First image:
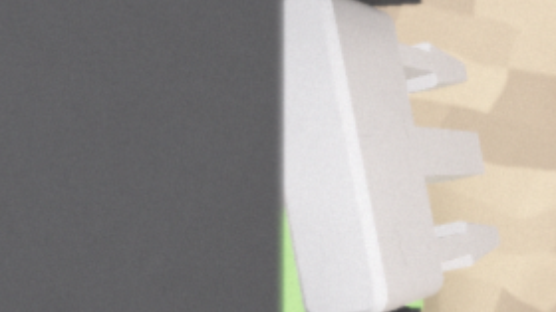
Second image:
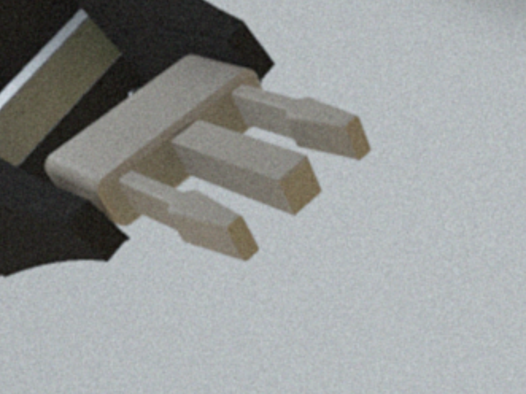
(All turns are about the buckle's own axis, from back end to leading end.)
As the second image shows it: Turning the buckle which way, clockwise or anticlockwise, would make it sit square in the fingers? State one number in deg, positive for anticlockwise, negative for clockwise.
12
